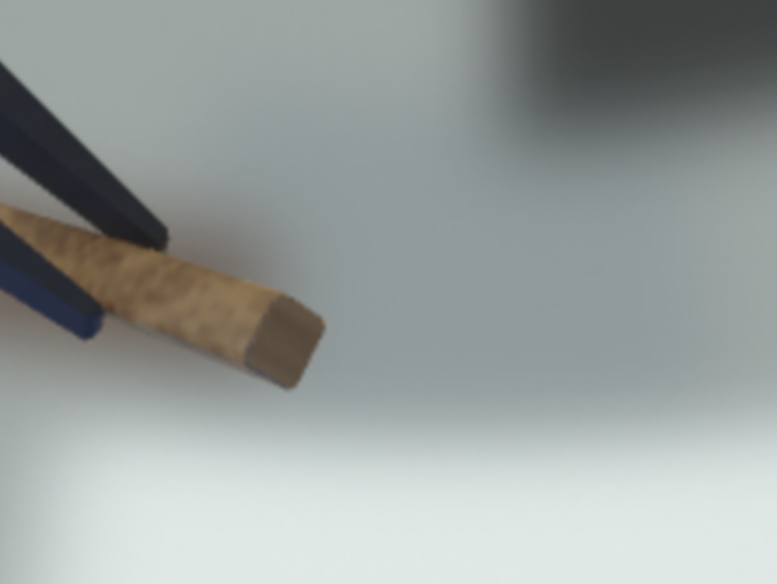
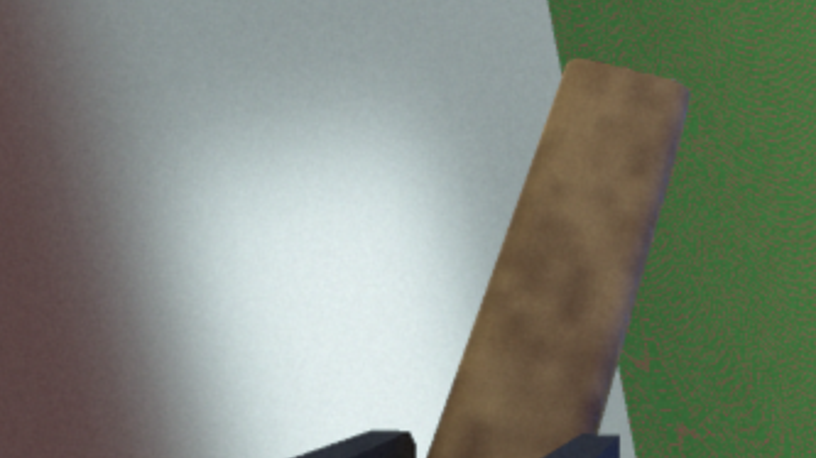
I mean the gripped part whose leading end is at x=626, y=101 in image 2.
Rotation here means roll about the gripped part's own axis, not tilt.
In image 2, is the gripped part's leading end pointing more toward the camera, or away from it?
away

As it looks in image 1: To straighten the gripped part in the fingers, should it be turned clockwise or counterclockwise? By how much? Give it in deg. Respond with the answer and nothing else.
18° clockwise

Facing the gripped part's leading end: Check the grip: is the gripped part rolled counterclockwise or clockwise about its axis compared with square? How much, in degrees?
18° counterclockwise
